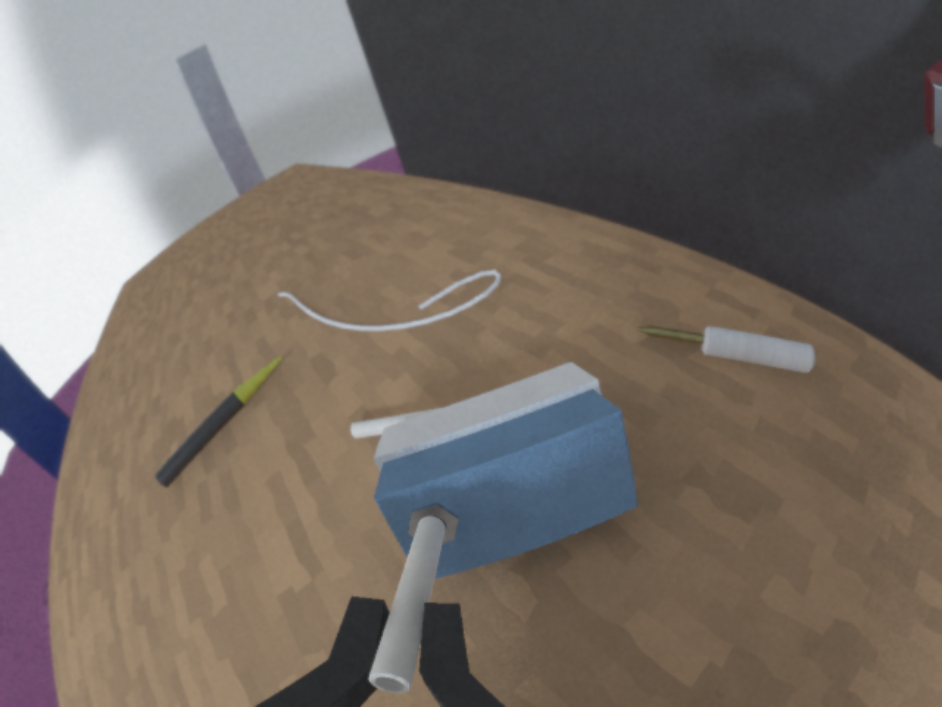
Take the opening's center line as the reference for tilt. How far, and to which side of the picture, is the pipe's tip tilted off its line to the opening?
8° to the right
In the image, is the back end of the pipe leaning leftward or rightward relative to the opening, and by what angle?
Leftward, 8°
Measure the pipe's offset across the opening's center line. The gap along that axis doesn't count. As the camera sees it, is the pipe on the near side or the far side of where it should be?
the near side
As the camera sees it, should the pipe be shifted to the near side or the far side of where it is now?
the far side
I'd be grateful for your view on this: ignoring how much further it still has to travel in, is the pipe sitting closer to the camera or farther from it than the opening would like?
closer
